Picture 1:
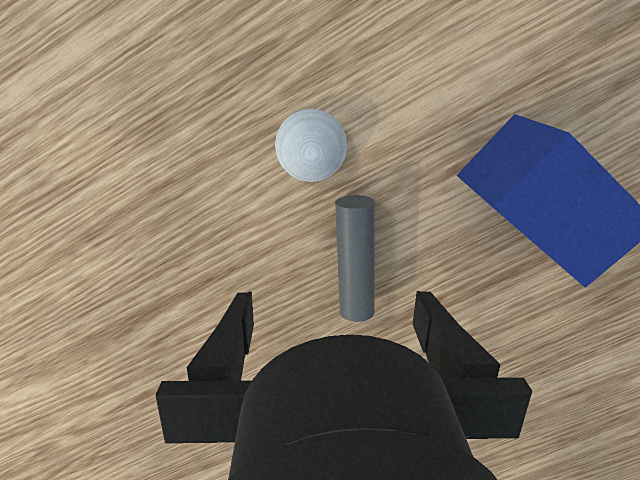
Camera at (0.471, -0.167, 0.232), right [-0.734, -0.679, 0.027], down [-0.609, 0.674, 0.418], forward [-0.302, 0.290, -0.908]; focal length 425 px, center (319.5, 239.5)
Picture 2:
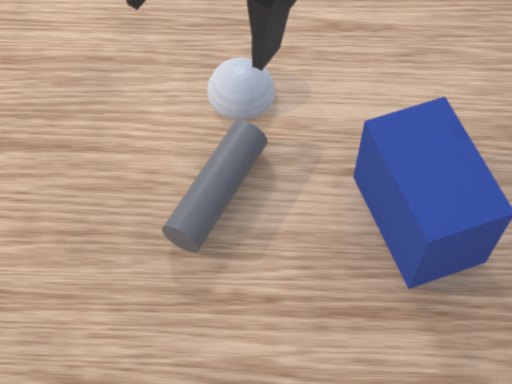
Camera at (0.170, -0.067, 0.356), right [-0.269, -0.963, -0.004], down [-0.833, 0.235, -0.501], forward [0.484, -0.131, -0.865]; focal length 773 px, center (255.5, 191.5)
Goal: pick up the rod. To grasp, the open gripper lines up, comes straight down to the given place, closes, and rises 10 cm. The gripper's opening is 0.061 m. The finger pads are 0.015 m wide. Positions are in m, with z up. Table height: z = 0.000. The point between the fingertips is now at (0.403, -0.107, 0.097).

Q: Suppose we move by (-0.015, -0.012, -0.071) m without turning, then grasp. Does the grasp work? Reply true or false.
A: false

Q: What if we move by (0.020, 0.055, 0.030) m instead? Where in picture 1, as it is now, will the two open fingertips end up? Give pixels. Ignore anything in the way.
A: (89, 429) and (273, 426)

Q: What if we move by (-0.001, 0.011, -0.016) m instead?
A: (243, 304) and (388, 303)

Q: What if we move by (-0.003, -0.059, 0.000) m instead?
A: (370, 202) and (548, 203)

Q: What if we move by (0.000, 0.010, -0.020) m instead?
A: (243, 296) and (385, 296)
